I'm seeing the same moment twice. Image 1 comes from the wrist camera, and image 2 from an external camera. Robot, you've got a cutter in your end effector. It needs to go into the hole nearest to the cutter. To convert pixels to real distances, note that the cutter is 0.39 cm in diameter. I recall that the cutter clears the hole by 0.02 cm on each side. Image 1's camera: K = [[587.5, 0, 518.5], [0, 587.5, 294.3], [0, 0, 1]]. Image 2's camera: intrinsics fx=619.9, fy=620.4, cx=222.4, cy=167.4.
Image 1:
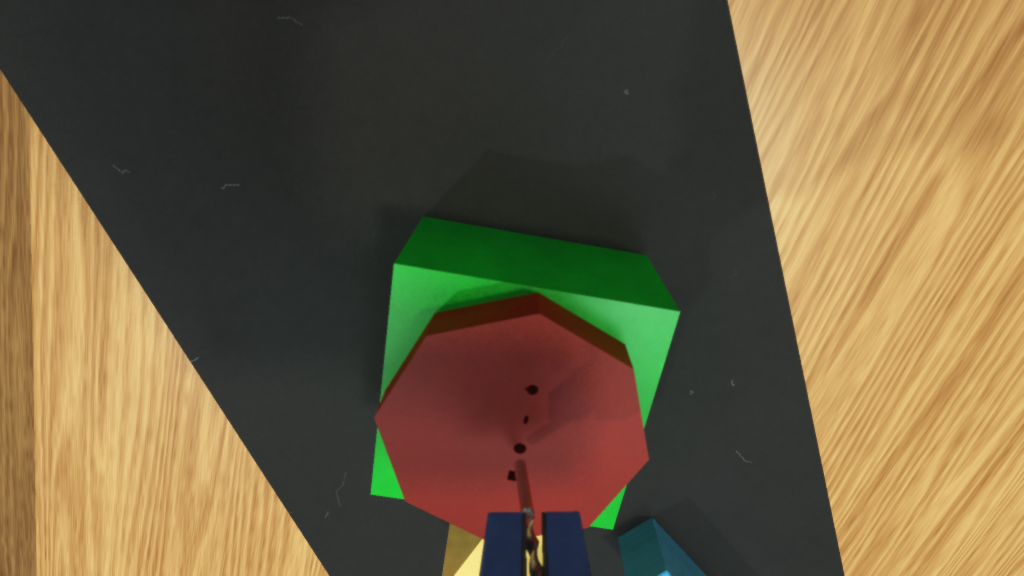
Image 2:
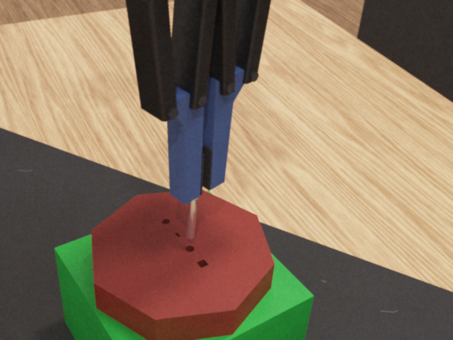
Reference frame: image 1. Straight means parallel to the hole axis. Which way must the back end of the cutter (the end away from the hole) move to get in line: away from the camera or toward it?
Away from the camera
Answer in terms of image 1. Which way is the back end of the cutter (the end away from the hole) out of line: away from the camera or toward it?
Toward it
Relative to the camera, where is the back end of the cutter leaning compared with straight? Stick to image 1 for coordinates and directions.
Toward the camera
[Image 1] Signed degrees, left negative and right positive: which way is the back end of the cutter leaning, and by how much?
+6°
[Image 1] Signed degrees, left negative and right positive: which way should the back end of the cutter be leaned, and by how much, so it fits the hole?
-6°
